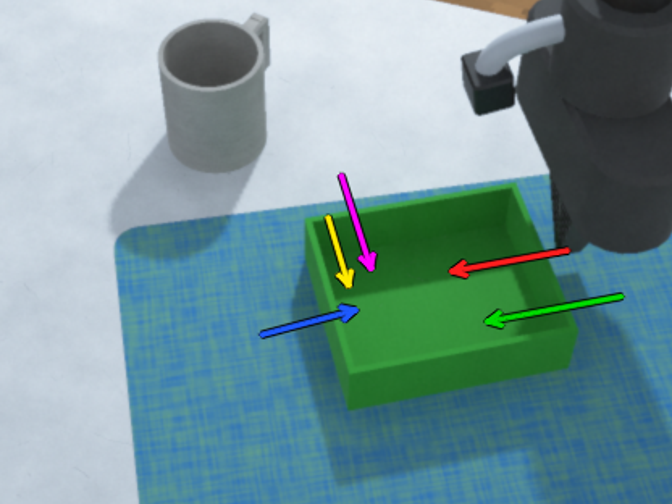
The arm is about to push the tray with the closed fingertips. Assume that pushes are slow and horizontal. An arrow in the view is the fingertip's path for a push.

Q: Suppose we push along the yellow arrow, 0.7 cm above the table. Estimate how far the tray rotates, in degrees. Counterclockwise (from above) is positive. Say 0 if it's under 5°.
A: 19
